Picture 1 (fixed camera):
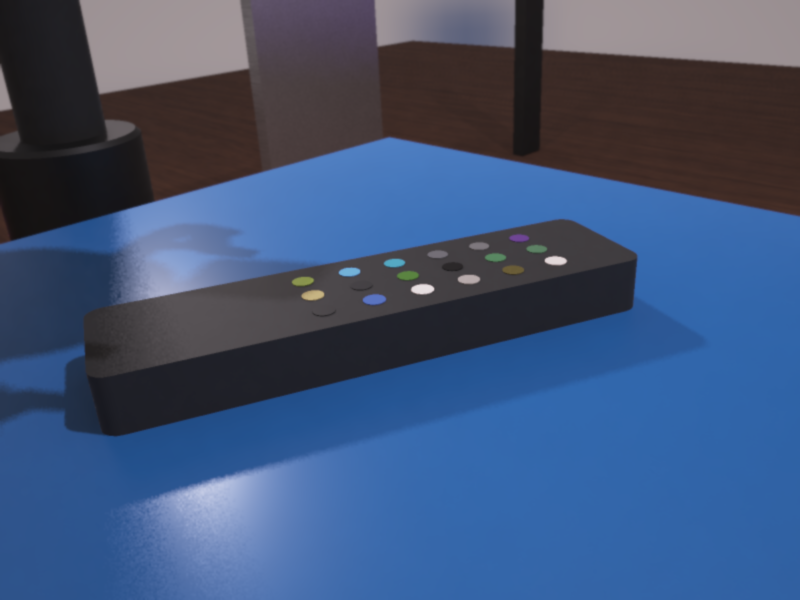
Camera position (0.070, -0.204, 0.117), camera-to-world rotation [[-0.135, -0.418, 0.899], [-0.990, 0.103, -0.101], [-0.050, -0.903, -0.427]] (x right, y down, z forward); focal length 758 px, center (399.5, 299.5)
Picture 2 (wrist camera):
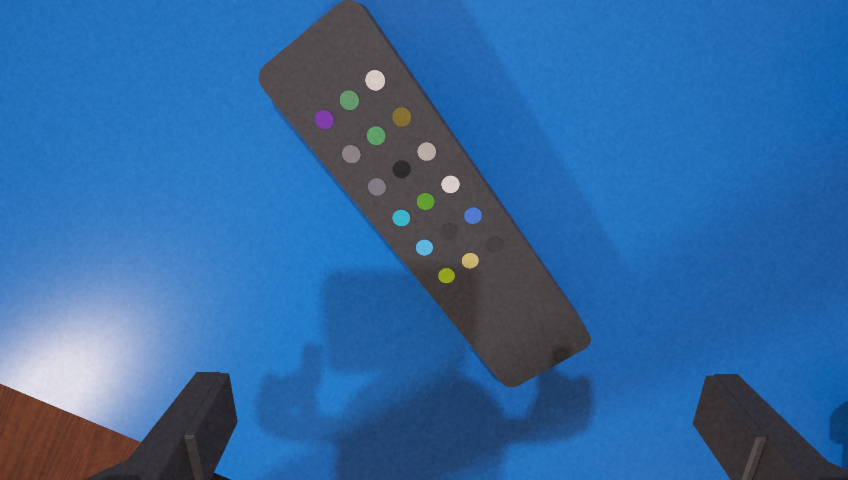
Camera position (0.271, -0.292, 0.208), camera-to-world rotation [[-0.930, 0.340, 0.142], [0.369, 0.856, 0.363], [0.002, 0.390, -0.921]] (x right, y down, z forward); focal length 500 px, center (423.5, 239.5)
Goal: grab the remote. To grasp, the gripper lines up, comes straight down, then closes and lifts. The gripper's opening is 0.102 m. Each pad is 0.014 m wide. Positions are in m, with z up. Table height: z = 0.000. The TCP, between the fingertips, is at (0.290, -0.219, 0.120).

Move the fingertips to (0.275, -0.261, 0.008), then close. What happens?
A finger hits the remote on the way in.

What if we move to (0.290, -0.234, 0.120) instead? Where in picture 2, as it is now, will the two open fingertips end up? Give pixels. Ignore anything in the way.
(197, 342) and (685, 344)

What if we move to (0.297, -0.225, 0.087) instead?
(241, 309) and (609, 310)
